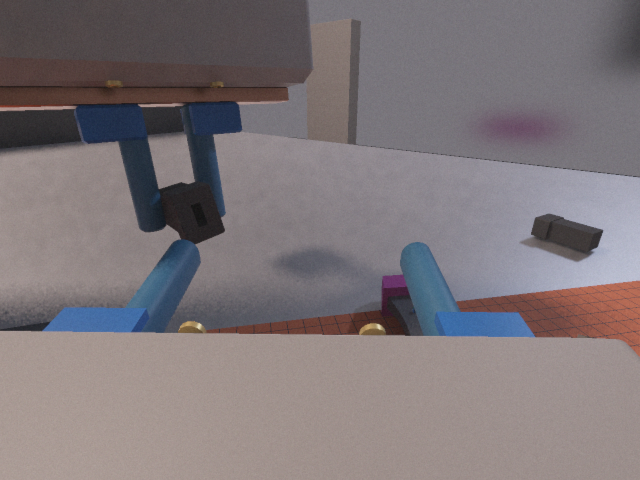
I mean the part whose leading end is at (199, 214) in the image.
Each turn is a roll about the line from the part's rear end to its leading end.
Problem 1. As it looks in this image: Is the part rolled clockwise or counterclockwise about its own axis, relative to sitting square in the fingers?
Counterclockwise
